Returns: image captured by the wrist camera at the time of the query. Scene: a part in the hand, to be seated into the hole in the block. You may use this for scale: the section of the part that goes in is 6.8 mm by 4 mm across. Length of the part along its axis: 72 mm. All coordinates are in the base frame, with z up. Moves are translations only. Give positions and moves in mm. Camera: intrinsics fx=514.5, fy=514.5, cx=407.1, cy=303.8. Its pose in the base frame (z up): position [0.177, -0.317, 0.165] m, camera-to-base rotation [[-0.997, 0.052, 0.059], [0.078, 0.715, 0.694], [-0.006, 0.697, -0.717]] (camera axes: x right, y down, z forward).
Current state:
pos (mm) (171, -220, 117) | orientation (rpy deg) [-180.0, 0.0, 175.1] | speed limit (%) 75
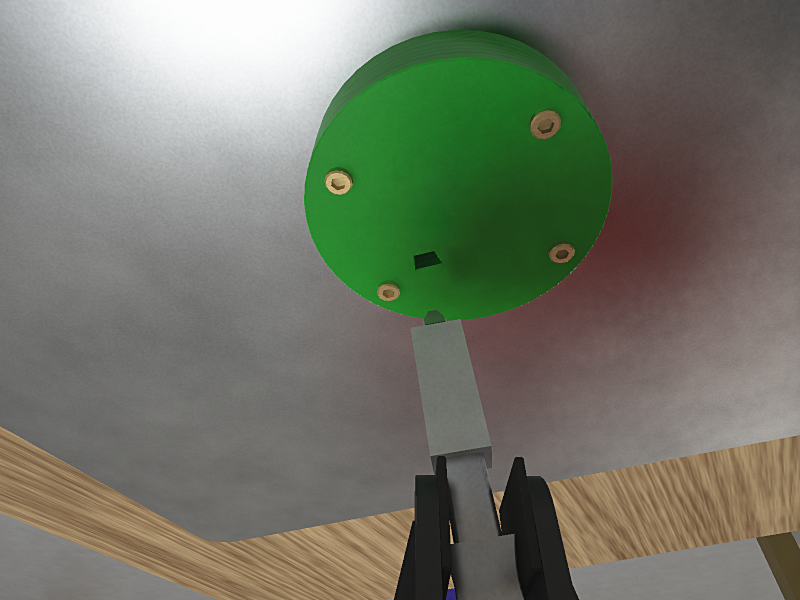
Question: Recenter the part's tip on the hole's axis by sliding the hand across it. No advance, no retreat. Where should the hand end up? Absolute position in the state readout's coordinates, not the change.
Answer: (172, -224, 117)
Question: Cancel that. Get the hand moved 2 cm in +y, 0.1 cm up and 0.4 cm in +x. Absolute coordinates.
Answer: (175, -200, 118)
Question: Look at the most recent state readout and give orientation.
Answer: [-180.0, 0.0, 175.1]
